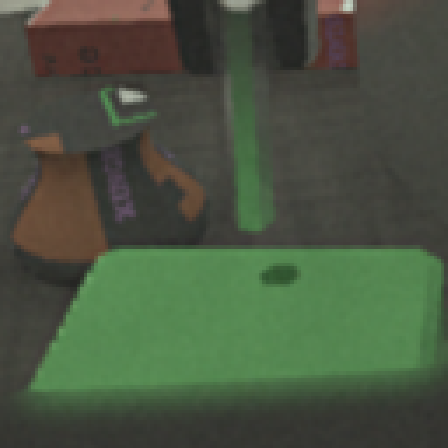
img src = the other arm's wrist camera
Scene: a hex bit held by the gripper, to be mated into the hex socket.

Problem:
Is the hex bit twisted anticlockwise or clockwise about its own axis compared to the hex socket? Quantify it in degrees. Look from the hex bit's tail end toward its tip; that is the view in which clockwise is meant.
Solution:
Unclear from this view: somewhere between 30° clockwise and 6° anticlockwise. I'd look again from closer, or from another side.
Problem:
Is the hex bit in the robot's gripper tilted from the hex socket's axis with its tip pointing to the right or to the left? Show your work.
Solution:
Tip at (253, 220)
30 mm back along its center line: (244, 52)
If it were straight, that would be at (227, 34)
The difference has a component of 14.7 px to the right
At about 7.34 px/mm, that's 14.7 / 7.34 = 2.0 mm
Its tail end leans asin(2.0 / 30) = 4° that way, so its tip points to the left
Answer: left
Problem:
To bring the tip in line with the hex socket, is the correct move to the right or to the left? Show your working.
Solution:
Tip at (253, 220), hex socket at (280, 275)
Gap along the axis ≈ 8.4 mm
Pushed straight in, it lands at (260, 267)
Its miss has a component of 18.2 px to the left
Scale that way ≈ 6.6 px/mm
Offset = 18.2 / 6.6 = 2.8 mm
Answer: right
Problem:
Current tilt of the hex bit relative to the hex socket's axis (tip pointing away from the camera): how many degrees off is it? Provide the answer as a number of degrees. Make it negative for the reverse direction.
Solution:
11
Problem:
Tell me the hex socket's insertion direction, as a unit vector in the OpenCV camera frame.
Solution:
[0.09, 0.89, 0.45]
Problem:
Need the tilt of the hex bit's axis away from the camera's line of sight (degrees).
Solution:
49°
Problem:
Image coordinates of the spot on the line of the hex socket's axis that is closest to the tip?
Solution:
(273, 227)
